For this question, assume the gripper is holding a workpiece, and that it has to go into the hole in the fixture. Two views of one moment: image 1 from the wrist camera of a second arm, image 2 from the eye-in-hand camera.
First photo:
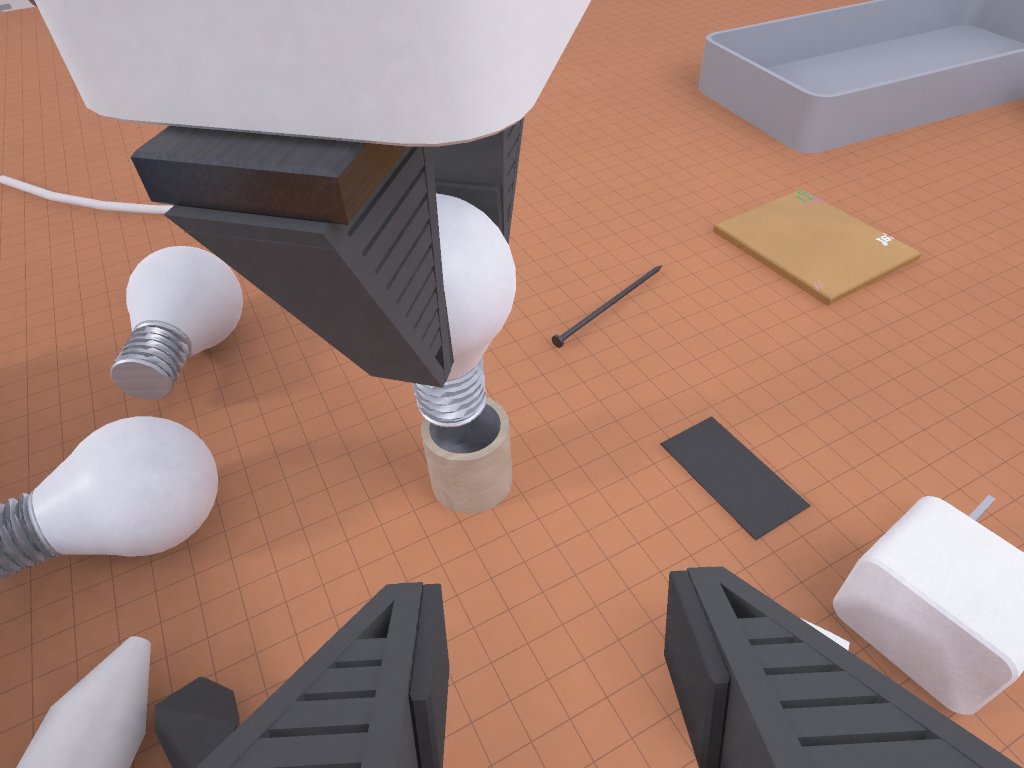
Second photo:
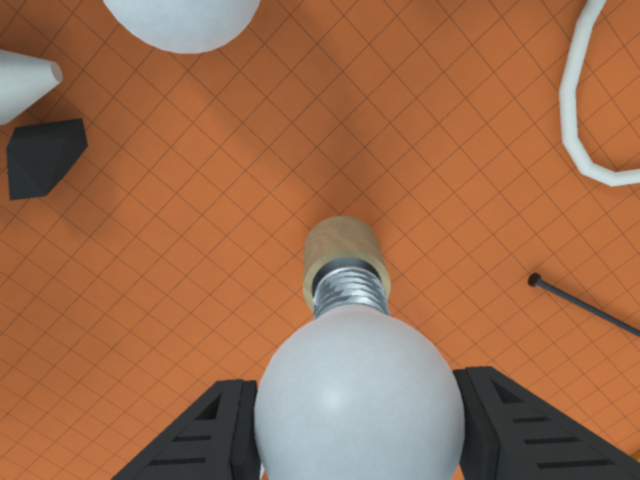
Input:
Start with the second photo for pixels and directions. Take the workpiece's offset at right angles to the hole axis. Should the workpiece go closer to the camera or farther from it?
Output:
Farther
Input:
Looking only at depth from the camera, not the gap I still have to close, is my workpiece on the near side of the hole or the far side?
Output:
It's on the near side.
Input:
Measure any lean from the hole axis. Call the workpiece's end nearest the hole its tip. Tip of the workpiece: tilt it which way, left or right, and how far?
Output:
3° to the left
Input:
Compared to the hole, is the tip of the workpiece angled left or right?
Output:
Right.
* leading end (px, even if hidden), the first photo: (452,401)
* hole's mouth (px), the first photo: (465,425)
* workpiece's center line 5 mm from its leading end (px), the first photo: (450,388)
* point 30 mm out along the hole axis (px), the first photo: (453,334)
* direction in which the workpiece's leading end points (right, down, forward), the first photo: [0.05, 0.67, 0.74]
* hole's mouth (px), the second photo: (346,288)
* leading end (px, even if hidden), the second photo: (349,296)
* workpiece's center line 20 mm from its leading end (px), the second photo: (353,349)
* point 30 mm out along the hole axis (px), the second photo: (358,366)
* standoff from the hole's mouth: 7.9 mm
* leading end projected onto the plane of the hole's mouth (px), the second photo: (347,280)
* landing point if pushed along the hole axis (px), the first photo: (455,423)
